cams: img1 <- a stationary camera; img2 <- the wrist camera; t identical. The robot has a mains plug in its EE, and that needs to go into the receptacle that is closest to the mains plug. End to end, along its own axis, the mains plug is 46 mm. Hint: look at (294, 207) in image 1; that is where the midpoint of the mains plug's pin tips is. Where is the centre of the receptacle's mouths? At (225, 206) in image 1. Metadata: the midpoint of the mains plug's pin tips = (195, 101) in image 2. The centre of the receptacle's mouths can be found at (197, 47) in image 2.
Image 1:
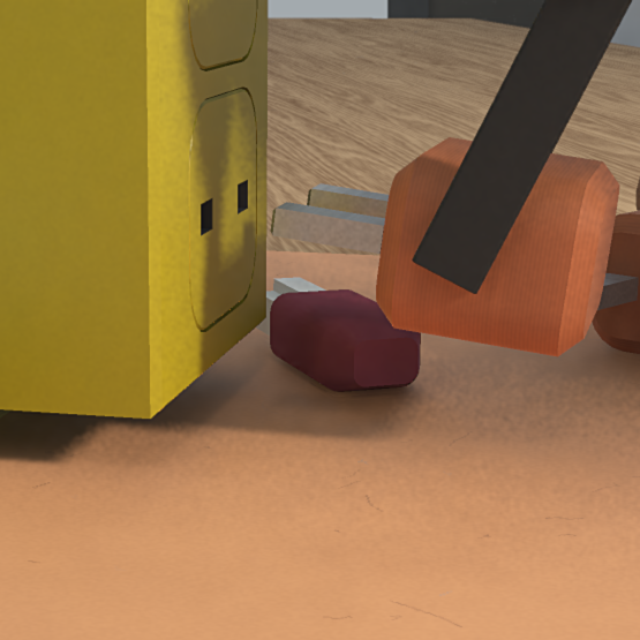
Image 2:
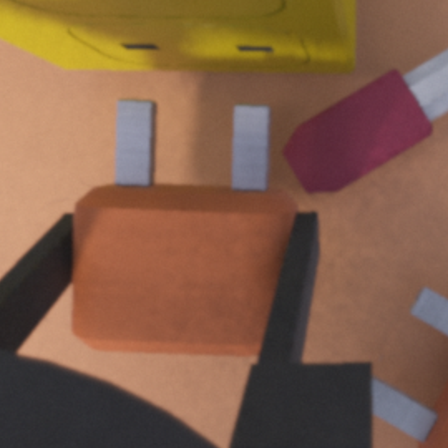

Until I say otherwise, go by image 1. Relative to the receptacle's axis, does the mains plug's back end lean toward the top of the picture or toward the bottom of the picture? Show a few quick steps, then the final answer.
Leading end at (294, 207)
30 mm back along its center line: (493, 241)
If it were straight, that would be at (496, 216)
The difference has a component of 24.9 px toward the bottom of the picture
At about 6.93 px/mm, that's 24.9 / 6.93 = 3.6 mm
Its back end leans asin(3.6 / 30) = 7° that way, so its leading end points toward the top of the picture
Final answer: down
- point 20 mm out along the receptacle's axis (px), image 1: (357, 211)
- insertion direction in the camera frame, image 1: [-0.98, -0.06, 0.18]
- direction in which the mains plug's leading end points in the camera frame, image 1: [-0.97, -0.18, 0.18]
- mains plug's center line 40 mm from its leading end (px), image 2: (189, 309)
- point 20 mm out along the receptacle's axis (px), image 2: (194, 151)
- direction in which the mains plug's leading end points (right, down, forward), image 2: [0.04, -1.00, -0.04]
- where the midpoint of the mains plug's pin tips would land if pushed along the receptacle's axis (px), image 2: (197, 47)
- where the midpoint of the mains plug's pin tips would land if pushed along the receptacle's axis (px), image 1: (225, 205)
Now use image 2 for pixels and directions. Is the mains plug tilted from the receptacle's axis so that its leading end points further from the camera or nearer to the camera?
nearer
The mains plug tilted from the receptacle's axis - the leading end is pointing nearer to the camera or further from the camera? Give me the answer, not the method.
nearer
